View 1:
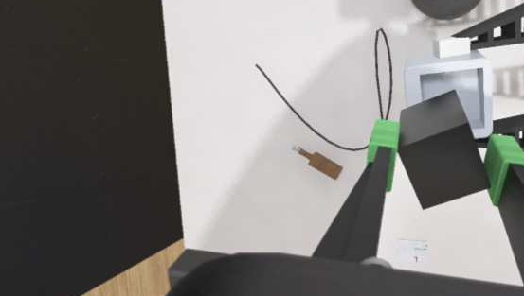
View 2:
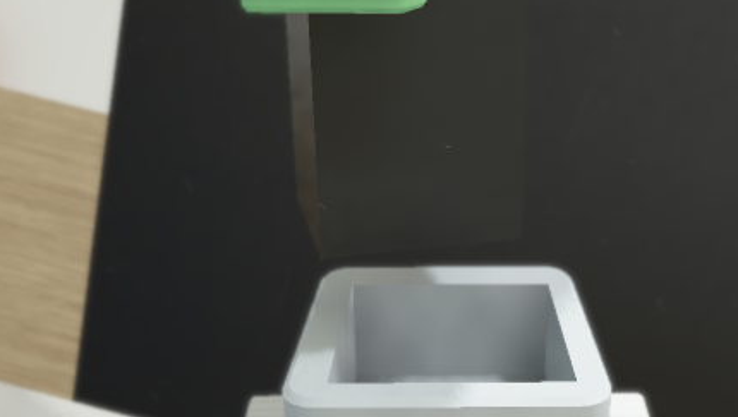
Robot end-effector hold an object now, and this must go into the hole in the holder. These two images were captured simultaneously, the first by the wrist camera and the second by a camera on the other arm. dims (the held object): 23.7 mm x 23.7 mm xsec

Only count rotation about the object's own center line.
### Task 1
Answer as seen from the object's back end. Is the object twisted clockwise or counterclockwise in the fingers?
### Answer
counterclockwise

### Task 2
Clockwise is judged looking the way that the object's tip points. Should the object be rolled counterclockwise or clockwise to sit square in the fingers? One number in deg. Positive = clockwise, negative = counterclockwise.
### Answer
29

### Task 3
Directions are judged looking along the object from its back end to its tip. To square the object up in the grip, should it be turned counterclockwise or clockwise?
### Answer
clockwise

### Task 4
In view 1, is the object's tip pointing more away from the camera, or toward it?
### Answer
away

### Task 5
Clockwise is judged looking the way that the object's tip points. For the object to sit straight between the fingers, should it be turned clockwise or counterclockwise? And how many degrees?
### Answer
29° clockwise
